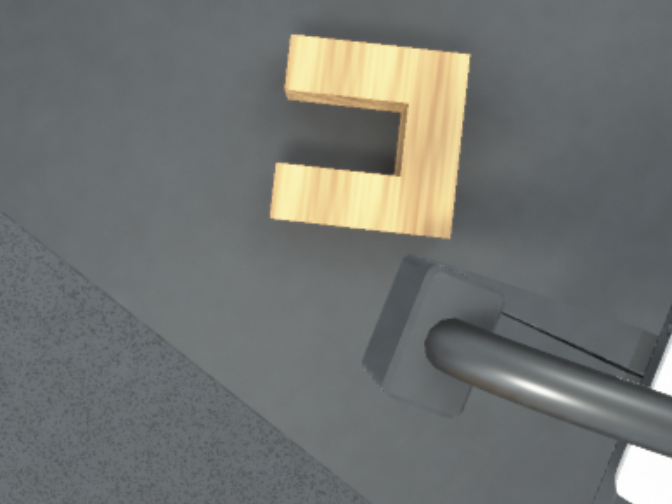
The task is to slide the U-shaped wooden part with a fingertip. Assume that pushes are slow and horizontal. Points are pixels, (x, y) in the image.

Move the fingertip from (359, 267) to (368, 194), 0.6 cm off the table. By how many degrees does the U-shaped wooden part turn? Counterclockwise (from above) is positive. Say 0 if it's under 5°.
0
